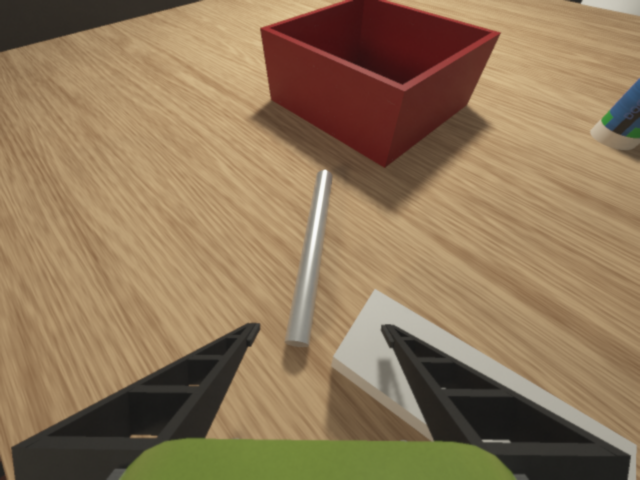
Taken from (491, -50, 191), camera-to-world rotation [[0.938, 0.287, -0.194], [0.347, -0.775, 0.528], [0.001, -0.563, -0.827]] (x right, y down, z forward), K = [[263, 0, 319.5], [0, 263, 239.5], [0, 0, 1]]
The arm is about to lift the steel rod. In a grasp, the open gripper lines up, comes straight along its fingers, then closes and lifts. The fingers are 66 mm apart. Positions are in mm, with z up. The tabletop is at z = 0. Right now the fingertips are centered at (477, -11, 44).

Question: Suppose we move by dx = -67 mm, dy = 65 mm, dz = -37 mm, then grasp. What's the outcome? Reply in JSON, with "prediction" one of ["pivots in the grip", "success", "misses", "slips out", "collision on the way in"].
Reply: {"prediction": "collision on the way in"}

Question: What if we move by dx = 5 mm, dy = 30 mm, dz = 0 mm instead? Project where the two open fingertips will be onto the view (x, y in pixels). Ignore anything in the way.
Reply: (290, 282) and (399, 283)

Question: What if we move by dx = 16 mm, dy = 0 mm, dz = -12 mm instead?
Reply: (289, 342) and (404, 343)

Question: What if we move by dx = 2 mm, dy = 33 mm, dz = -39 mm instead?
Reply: (293, 300) and (383, 301)

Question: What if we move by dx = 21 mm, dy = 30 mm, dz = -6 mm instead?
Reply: (316, 294) and (424, 295)

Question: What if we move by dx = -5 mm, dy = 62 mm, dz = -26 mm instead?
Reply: (299, 257) and (385, 258)

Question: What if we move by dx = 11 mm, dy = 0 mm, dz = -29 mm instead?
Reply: (285, 345) and (389, 347)

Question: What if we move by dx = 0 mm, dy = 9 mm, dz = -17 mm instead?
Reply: (272, 320) and (378, 321)

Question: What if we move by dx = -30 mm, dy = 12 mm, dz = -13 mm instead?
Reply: (230, 296) and (334, 298)
